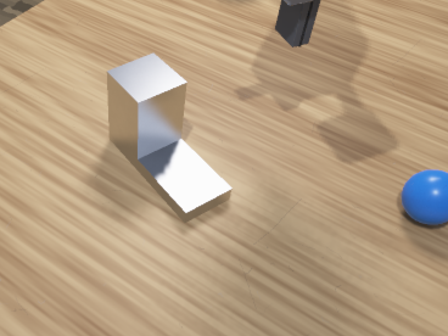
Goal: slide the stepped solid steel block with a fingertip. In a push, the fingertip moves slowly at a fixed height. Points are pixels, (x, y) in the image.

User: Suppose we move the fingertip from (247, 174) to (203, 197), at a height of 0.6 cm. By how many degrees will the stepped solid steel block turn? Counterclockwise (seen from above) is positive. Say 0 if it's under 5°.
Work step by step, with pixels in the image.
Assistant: In the image, it goes mostly left.
The center of mass is at (153, 126). Projected to the push's height, it's at (152, 146).
The push's line passes below the center of mass.
Pushing left, below the center of mass, turns it clockwise.
Answer: -19
